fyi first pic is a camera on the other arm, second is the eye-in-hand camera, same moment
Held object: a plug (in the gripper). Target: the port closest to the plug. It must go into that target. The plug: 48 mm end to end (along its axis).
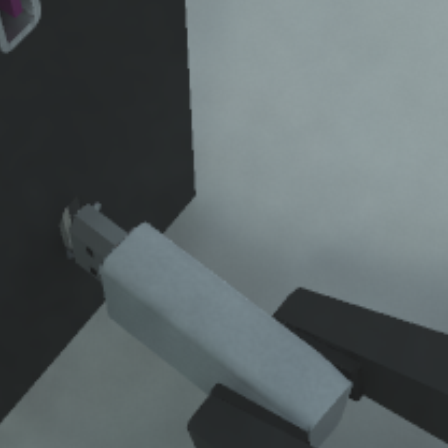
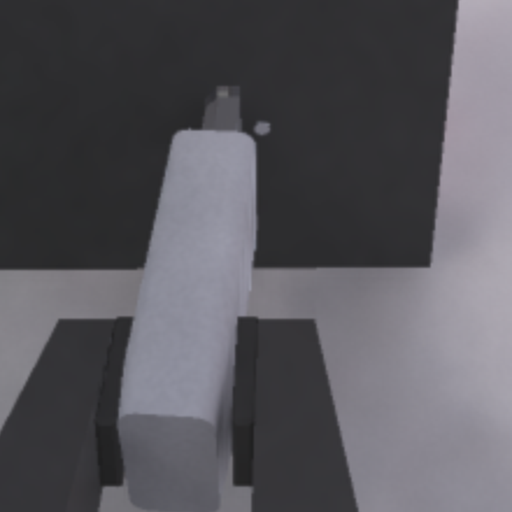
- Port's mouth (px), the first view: (73, 231)
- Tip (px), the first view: (81, 236)
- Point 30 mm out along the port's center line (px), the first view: (232, 335)
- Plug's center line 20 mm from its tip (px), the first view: (180, 312)
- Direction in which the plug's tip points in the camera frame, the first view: [-0.76, -0.61, 0.22]
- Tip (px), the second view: (224, 134)
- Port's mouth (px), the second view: (224, 127)
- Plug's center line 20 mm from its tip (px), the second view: (205, 249)
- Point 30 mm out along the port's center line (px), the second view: (212, 304)
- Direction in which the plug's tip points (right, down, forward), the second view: [0.07, -0.60, 0.80]
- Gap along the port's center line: 1 mm
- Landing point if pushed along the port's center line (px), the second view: (224, 127)
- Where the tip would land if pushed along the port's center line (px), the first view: (74, 231)
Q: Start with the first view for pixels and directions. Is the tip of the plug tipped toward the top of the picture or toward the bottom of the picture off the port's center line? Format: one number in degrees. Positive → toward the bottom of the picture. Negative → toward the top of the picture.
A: -4
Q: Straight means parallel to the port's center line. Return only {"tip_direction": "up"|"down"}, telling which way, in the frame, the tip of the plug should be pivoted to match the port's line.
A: {"tip_direction": "down"}
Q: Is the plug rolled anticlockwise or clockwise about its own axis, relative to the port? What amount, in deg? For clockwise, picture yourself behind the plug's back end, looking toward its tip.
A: Clockwise, 1°
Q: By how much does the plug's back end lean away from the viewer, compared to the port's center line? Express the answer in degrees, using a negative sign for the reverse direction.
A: 0
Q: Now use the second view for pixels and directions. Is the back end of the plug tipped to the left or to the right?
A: left
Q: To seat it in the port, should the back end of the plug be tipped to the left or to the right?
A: right
